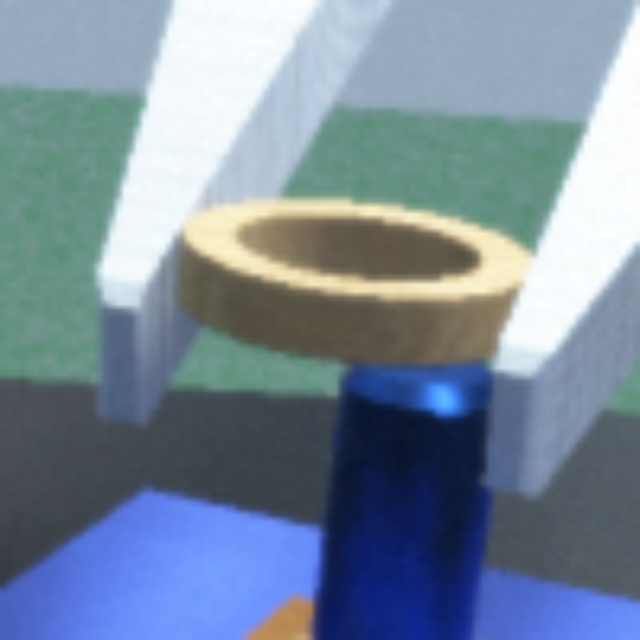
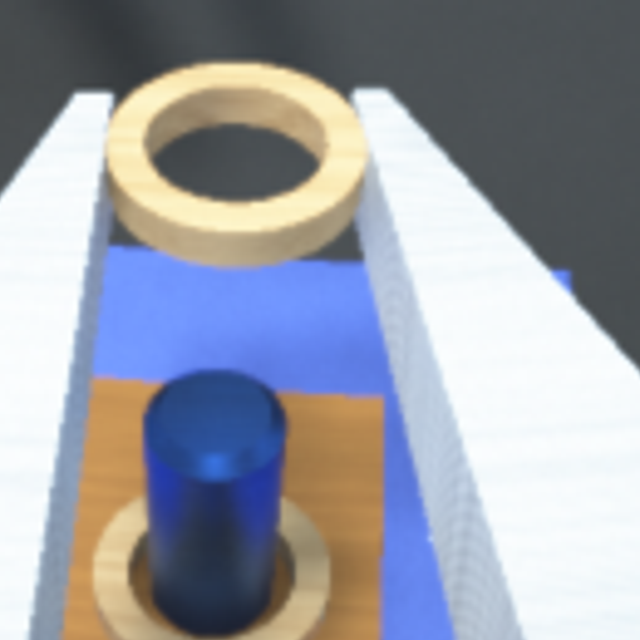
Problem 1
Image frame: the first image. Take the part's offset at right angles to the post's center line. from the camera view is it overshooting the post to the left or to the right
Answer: to the left

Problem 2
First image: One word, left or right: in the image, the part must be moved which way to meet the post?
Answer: right

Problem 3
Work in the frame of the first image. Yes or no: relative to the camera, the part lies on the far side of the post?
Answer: No
